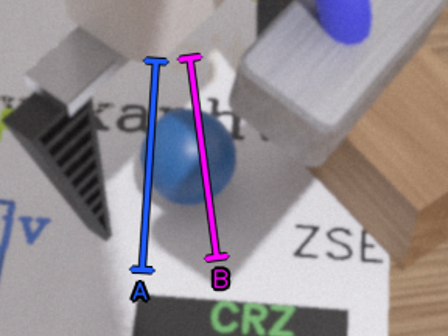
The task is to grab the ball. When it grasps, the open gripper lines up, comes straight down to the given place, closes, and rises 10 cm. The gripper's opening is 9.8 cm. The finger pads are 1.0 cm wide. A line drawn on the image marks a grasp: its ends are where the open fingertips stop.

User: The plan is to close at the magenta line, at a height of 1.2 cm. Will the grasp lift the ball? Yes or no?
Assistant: Yes
